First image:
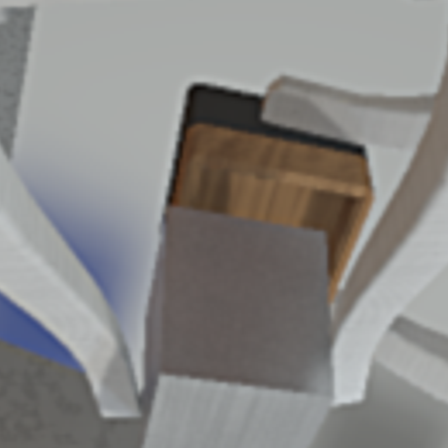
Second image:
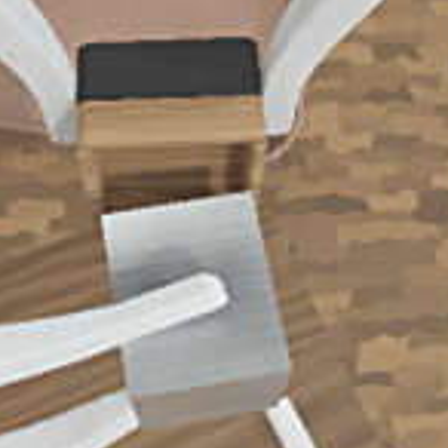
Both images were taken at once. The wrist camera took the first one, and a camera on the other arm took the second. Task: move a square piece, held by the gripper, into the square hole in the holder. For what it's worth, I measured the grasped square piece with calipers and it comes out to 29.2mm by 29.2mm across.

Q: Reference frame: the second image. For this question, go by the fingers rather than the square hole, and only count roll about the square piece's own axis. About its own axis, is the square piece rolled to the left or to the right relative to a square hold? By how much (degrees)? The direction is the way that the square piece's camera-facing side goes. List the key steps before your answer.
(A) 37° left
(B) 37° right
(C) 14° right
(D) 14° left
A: Across its leading end, its midline runs from (109, 247) to (247, 224)
Square in the fingers, that would run from (113, 254) to (246, 217)
So it's rolled about 14° to the right
Answer: C
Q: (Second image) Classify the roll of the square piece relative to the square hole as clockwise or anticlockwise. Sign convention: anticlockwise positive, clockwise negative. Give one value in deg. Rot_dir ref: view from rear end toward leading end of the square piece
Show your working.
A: Across its leading end, its midline runs from (109, 247) to (247, 224)
Matched to the square hole, that would run from (109, 246) to (247, 225)
So it's rolled about 1° anticlockwise
Answer: 1
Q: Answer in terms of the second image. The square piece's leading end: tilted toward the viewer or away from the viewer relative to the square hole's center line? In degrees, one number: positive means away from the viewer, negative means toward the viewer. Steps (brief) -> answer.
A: If it were straight, the square piece would be seen about 64° from end-on
It's seen about 65° from end-on
Its rear end leans 65 - 64 = 1° away from the viewer, so its leading end points toward the viewer
Answer: -1
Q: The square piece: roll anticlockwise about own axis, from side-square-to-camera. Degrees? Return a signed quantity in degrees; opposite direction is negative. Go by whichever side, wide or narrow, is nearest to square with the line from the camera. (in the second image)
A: -3
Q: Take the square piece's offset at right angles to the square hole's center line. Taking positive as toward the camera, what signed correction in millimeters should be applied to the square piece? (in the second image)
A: +6.5 mm
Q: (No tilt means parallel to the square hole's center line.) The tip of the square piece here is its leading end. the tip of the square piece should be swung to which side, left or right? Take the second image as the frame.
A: right
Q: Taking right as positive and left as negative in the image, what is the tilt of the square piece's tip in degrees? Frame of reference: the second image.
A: -7°
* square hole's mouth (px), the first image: (261, 251)
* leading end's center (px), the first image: (230, 275)
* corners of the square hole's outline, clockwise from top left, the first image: (202, 170), (358, 199), (311, 319), (174, 297)
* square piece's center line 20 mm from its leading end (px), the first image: (230, 360)
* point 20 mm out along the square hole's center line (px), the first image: (267, 323)
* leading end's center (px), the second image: (179, 235)
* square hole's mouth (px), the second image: (173, 187)
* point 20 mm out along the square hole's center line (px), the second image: (177, 277)
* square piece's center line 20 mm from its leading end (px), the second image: (195, 325)
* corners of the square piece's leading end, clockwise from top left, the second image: (101, 215), (251, 191), (244, 252), (117, 274)
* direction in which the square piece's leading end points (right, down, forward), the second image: [-0.17, -0.92, 0.36]
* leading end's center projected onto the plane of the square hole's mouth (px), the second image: (177, 202)
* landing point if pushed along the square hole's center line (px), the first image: (229, 248)
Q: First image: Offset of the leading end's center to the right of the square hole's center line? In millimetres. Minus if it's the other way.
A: -6.4
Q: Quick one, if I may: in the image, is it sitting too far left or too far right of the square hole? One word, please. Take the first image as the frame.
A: left
